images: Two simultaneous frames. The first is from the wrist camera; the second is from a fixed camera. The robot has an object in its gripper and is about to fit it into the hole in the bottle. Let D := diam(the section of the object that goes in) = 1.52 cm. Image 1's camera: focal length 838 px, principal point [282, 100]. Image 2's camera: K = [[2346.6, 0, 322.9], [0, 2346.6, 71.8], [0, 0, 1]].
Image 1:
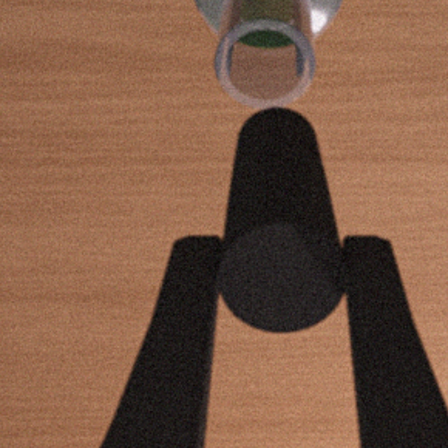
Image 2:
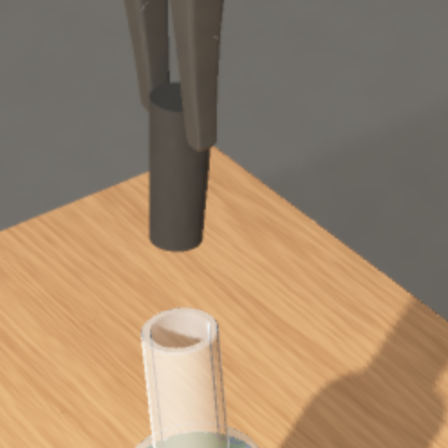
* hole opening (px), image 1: [264, 65]
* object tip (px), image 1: [277, 144]
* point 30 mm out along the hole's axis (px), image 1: [261, 144]
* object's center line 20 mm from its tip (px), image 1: [279, 200]
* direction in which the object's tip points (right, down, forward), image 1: [-0.02, -0.37, 0.93]
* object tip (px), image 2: [175, 237]
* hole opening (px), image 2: [179, 329]
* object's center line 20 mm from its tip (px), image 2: [178, 169]
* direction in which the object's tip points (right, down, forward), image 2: [-0.06, 0.89, 0.45]
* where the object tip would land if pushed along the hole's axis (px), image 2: [185, 334]
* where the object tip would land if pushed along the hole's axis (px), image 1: [277, 64]
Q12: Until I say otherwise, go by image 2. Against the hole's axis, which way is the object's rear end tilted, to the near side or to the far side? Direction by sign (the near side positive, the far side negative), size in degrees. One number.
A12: -2
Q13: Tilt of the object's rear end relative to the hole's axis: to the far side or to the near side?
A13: far side
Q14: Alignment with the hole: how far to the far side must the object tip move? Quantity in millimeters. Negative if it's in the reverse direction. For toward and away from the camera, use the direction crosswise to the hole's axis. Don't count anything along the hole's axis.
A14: 2.2
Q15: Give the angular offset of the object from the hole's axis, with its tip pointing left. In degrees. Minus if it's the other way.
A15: 7
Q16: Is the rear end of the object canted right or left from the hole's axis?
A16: right
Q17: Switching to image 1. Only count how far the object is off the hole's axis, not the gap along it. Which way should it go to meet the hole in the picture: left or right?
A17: Left
